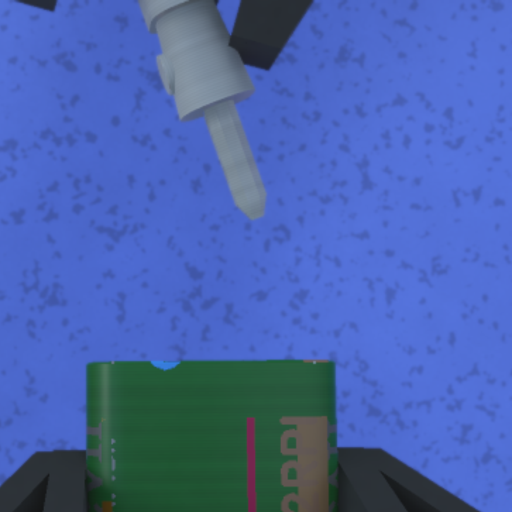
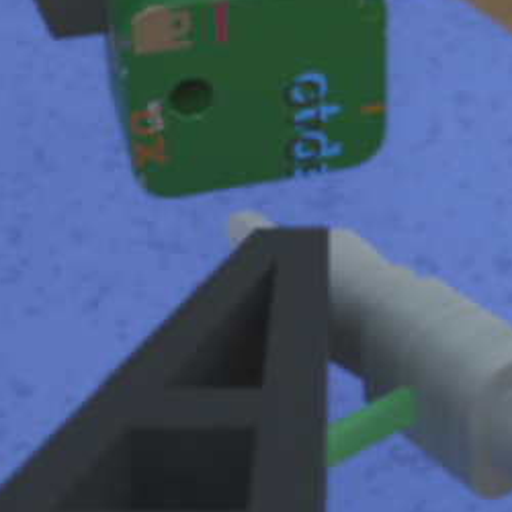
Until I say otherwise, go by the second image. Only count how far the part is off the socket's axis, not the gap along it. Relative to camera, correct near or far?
Near
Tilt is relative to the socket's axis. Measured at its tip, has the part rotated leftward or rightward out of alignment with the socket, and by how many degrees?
Leftward, 21°
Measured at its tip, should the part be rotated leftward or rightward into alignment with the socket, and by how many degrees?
Rightward, 21°
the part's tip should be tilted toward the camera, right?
yes
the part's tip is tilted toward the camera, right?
no
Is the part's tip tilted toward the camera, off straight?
No.
